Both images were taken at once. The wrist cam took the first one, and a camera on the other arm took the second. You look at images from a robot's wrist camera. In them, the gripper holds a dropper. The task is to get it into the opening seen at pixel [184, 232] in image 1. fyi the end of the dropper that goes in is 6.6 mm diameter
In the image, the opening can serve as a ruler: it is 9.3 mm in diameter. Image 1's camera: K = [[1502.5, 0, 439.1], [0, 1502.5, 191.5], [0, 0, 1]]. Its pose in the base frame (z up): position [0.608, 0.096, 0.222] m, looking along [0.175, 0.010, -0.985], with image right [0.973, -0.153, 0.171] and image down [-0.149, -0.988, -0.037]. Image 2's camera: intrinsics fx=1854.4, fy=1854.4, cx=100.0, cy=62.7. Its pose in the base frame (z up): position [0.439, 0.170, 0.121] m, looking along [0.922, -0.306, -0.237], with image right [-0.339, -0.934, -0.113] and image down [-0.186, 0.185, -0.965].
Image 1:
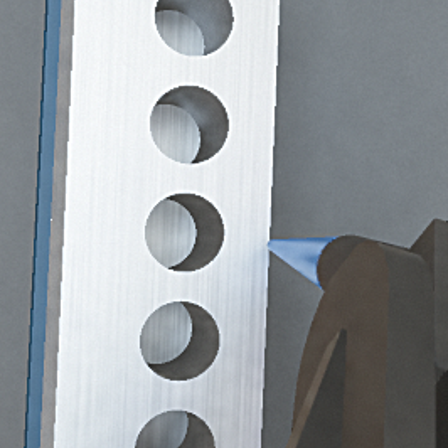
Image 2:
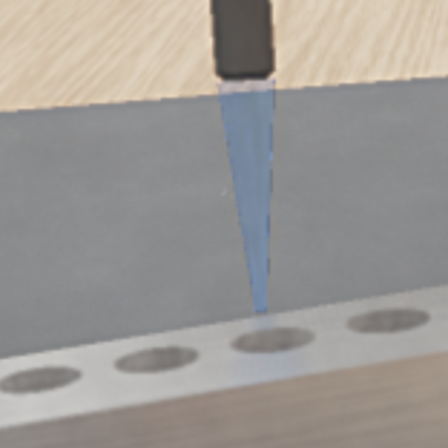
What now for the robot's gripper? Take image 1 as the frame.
Swing the dropper's rear end 7° to the left and 5° toward the top of the picture, pivoting on its tip. Move the dropper 10 mm to the left and 1 mm toward the top of the picture. Then guide it straight in.
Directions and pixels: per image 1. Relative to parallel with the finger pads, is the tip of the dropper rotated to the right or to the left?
left
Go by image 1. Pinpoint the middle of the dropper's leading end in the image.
(272, 245)
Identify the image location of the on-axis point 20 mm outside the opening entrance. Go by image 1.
(208, 231)
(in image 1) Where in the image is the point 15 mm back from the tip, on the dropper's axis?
(312, 257)
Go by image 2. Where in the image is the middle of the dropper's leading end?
(260, 311)
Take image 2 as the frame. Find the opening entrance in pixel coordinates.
(273, 340)
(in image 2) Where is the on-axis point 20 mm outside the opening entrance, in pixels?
(250, 156)
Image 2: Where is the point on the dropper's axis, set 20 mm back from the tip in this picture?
(249, 132)
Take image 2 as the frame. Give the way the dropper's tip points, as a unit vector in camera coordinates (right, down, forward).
[0.06, 1.00, -0.01]
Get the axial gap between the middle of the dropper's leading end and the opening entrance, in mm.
1
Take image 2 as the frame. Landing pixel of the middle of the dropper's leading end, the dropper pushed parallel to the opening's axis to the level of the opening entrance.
(261, 315)
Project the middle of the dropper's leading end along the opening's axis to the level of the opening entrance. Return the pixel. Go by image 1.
(271, 245)
